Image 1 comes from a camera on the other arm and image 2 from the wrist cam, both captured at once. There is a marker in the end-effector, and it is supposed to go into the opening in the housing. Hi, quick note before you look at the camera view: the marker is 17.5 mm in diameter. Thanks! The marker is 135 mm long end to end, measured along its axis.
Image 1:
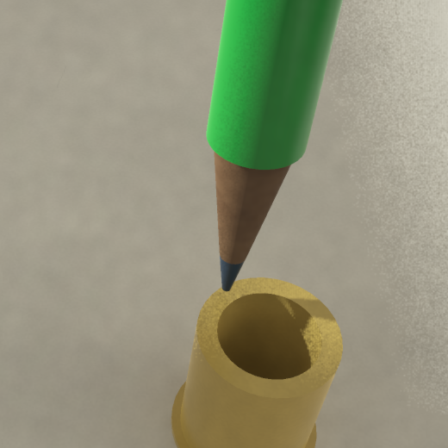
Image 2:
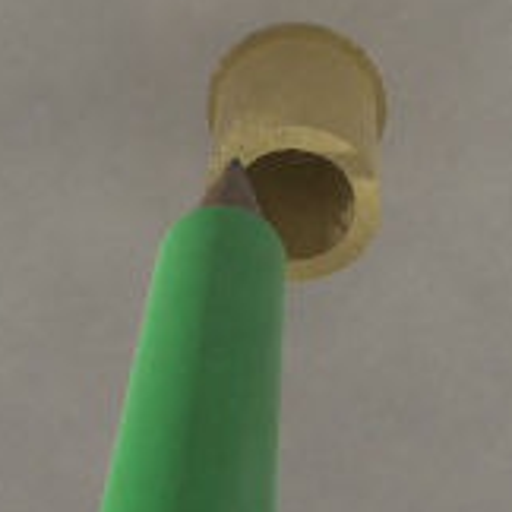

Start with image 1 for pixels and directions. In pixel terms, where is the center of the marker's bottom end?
(226, 288)

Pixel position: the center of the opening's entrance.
(269, 334)

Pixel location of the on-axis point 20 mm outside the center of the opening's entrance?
(287, 272)

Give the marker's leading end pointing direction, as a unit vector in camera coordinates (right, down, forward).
[-0.01, 0.74, 0.68]

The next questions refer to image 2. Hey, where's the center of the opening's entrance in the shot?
(292, 206)

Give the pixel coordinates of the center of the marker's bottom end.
(235, 162)

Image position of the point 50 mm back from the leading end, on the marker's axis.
(217, 301)

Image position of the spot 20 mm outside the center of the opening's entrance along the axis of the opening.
(290, 270)

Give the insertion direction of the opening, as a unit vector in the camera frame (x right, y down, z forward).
[-0.03, -0.57, 0.82]

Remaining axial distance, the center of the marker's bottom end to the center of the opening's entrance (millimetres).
2 mm

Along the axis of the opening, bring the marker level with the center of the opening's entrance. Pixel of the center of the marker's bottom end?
(236, 156)

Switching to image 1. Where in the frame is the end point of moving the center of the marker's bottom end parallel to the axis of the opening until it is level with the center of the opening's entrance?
(224, 294)

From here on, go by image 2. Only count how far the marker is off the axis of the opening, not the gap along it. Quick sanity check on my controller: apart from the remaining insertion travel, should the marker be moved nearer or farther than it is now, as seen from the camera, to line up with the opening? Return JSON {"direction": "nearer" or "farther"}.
{"direction": "farther"}

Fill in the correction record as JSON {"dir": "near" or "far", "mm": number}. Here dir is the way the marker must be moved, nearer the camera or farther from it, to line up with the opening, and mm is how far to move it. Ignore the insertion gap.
{"dir": "far", "mm": 8}

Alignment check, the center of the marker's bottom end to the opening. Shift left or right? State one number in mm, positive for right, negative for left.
10

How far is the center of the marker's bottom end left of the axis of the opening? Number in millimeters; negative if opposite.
10

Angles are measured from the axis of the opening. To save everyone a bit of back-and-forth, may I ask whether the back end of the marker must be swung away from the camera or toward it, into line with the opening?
Away

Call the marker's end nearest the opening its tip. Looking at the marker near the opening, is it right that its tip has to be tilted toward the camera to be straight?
Yes
